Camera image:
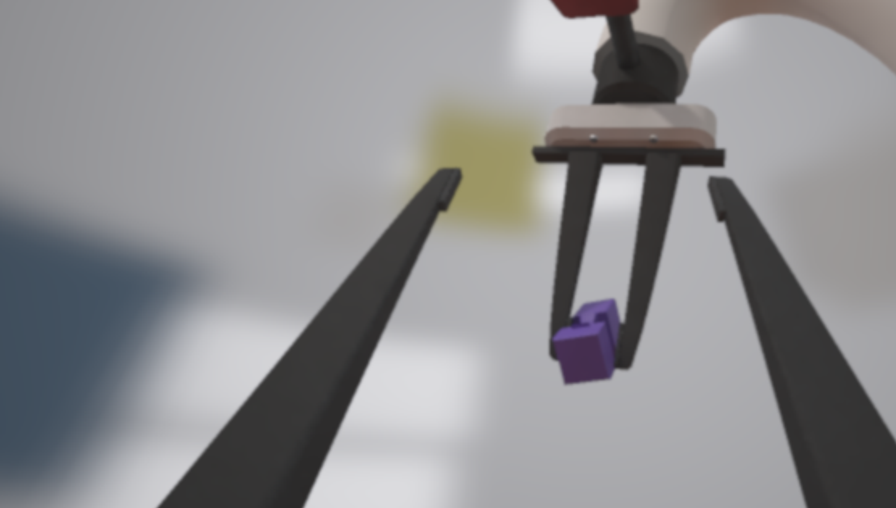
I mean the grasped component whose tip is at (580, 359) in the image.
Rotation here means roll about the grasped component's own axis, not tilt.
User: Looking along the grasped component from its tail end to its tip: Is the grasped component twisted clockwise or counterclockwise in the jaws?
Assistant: Clockwise
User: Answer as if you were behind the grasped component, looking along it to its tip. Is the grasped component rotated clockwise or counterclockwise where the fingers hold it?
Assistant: Clockwise
